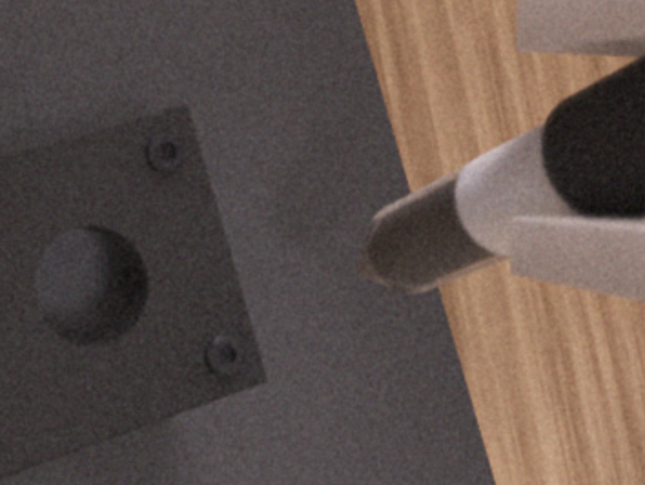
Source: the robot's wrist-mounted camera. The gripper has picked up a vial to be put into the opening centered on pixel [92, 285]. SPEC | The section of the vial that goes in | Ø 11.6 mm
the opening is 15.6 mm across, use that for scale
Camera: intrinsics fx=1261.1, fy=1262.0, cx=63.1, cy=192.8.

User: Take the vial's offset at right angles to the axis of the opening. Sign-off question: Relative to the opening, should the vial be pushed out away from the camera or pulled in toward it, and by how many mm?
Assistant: In toward the camera, 37 mm
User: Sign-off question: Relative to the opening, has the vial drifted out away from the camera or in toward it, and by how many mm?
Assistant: Out away from the camera, 37 mm
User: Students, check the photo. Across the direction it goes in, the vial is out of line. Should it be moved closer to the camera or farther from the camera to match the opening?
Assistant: Closer
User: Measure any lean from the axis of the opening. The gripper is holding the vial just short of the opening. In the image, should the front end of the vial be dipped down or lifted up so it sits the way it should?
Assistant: up
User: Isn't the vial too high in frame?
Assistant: Yes
